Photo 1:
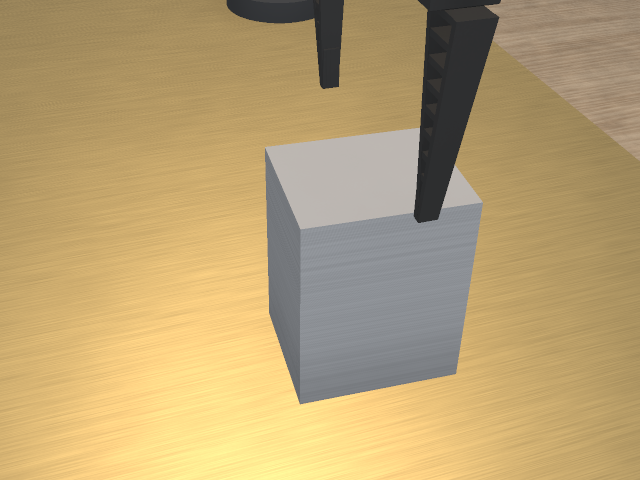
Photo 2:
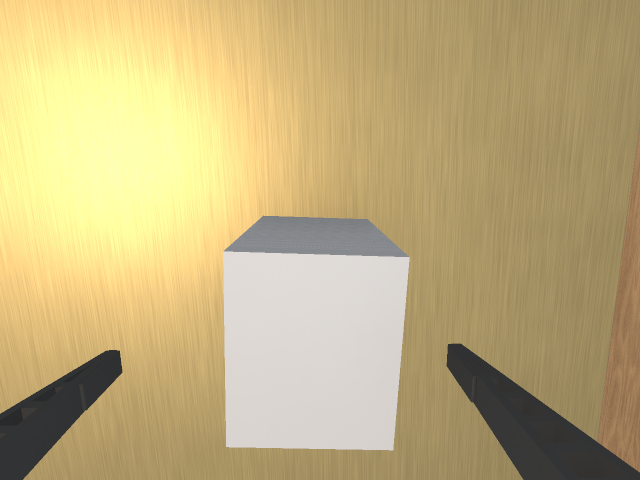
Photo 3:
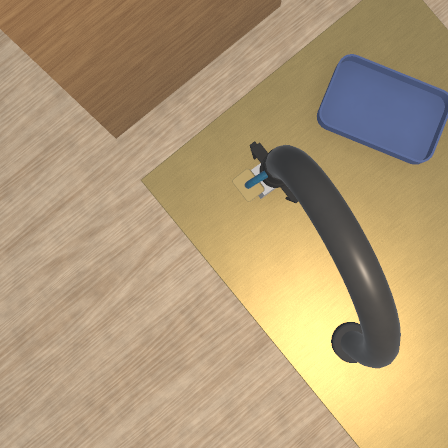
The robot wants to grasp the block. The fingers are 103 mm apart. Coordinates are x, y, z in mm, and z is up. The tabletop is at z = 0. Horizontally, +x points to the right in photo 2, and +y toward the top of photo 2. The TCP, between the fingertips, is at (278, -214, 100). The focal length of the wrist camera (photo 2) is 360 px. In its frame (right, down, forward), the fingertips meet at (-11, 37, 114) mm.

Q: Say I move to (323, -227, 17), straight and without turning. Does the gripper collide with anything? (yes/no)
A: yes

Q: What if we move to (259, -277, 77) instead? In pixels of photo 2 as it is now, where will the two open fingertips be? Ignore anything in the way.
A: (119, 472) and (370, 466)
